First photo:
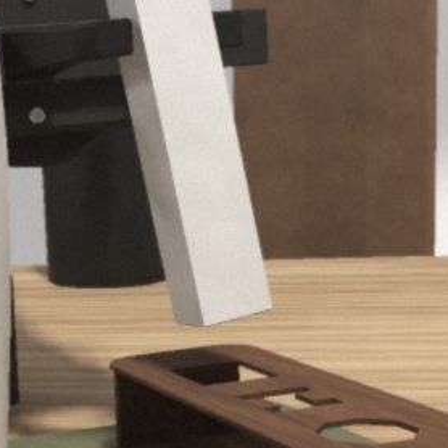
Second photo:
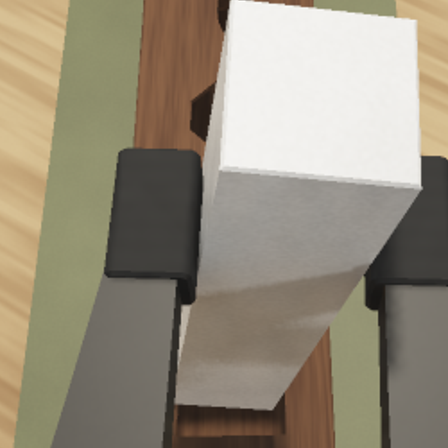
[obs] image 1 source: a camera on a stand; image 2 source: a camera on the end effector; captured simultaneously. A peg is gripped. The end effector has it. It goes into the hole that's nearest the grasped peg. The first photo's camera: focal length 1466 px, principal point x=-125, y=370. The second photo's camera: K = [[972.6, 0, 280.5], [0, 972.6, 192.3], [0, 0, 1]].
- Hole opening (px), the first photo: x=222, y=372
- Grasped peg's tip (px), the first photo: x=223, y=317
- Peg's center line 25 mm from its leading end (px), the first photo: x=205, y=230
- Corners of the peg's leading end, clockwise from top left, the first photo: x=175, y=324, x=240, y=307, x=272, y=309, x=204, y=327
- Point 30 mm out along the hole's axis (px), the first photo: x=219, y=268
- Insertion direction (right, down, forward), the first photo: [0.07, 0.97, 0.21]
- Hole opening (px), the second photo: x=231, y=383
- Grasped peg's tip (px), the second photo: x=224, y=357
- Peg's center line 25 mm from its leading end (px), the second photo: x=237, y=322
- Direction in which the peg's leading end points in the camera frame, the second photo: [-0.15, 0.41, 0.90]
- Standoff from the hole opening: 15.9 mm
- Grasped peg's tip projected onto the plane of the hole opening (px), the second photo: x=227, y=384
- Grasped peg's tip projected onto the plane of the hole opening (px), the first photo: x=224, y=372

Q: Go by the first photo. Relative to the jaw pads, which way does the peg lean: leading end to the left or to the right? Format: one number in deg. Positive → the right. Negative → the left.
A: 8

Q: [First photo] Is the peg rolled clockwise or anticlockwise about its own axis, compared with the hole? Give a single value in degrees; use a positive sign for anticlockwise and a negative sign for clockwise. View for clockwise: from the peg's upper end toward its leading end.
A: -2

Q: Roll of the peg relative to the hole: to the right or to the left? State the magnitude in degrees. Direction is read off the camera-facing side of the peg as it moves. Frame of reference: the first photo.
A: Left, 2°

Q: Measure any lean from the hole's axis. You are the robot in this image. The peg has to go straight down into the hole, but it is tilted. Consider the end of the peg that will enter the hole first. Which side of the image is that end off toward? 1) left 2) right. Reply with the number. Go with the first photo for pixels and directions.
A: 2

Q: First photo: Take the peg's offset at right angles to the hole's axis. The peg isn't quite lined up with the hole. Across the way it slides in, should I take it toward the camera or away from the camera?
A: toward

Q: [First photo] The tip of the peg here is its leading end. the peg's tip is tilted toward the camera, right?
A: yes

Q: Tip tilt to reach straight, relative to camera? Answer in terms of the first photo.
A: 3° away from the camera.

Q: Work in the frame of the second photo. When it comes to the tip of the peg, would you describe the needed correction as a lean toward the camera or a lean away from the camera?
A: Toward
